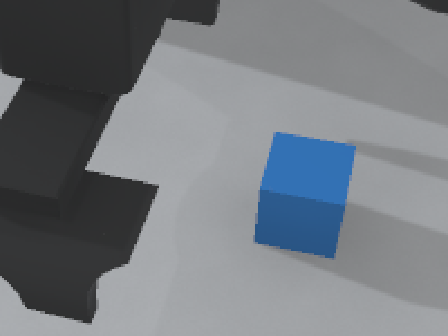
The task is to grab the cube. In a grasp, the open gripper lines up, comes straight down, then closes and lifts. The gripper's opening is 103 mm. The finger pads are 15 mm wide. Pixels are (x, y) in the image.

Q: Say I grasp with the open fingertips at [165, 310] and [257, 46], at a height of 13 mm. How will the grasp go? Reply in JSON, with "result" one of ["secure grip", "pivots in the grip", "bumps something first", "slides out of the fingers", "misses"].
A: {"result": "misses"}
